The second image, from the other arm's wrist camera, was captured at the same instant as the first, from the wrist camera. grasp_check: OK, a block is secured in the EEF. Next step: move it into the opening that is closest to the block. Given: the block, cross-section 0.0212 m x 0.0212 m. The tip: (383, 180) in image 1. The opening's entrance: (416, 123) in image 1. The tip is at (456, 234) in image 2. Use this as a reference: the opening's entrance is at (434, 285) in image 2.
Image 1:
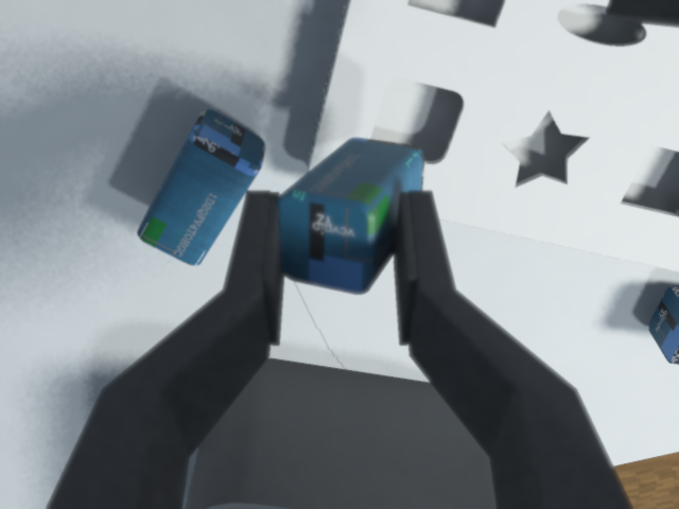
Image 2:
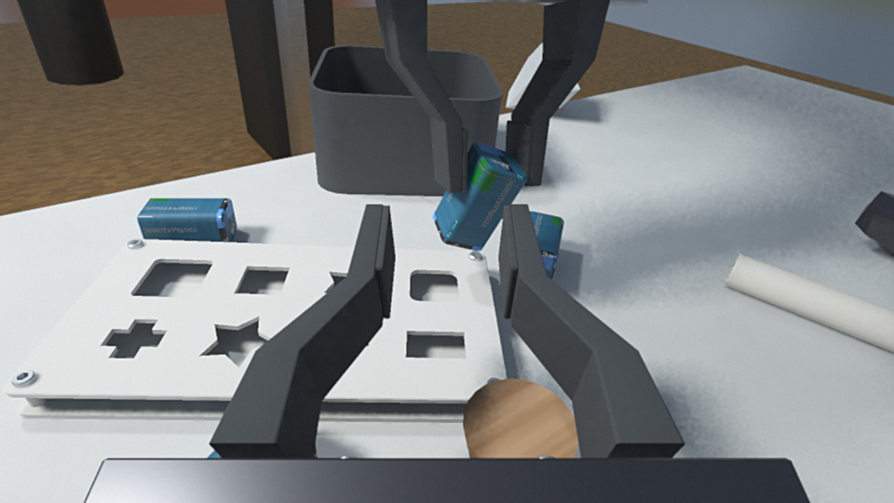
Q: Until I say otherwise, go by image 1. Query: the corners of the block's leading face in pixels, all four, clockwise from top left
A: (348, 138), (422, 148), (417, 221), (346, 208)
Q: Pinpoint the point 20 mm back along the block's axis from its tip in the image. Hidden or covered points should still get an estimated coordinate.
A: (356, 209)
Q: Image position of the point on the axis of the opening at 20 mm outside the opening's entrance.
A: (424, 153)
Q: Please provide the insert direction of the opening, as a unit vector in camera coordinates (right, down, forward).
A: [0.00, -0.55, 0.84]
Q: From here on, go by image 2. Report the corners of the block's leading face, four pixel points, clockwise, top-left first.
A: (432, 216), (468, 225), (480, 252), (442, 243)
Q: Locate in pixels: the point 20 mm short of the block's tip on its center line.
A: (477, 198)
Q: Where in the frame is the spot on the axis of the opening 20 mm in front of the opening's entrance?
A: (437, 249)
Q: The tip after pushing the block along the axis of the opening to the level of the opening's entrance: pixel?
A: (452, 274)
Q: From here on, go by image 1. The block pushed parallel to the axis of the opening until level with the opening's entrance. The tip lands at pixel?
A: (378, 143)
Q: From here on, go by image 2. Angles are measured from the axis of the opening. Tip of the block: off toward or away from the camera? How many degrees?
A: Toward, 2°
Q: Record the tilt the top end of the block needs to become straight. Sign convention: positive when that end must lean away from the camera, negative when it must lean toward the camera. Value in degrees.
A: -2°
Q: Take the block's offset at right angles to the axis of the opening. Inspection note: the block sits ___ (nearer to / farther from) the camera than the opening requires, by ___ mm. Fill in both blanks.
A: Farther from, 9.1 mm
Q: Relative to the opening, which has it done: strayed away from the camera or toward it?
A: away
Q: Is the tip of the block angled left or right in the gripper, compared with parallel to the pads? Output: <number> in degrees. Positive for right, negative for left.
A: -21
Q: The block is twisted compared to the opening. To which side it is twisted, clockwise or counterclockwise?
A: Counterclockwise
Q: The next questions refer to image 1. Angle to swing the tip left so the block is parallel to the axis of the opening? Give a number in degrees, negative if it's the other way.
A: +19
